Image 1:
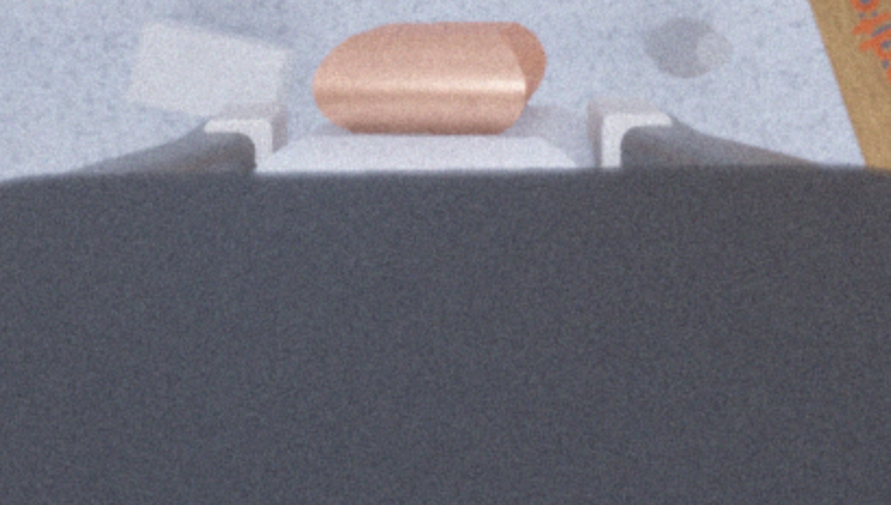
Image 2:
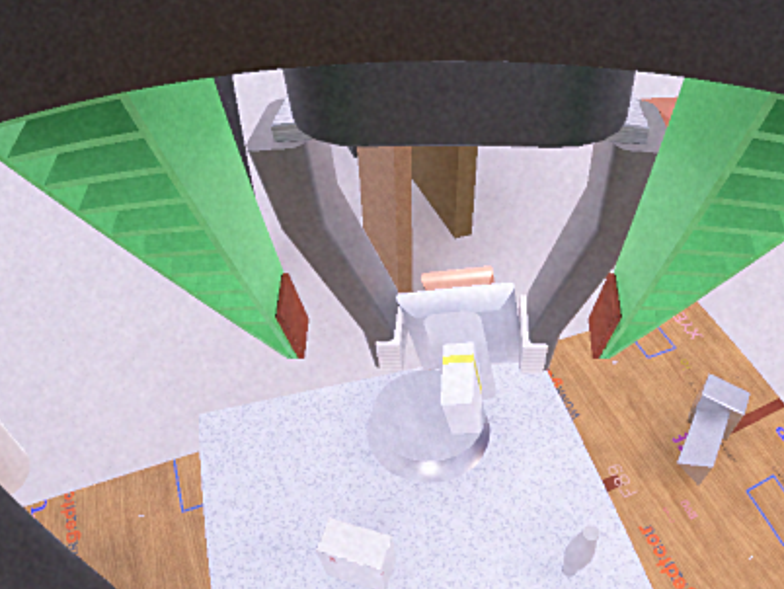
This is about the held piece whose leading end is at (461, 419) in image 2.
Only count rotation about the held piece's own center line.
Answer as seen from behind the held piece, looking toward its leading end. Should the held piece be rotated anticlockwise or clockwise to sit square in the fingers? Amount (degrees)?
anticlockwise, 9.5°
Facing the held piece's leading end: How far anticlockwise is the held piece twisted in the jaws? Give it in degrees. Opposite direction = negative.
9.5
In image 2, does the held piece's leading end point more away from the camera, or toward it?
toward
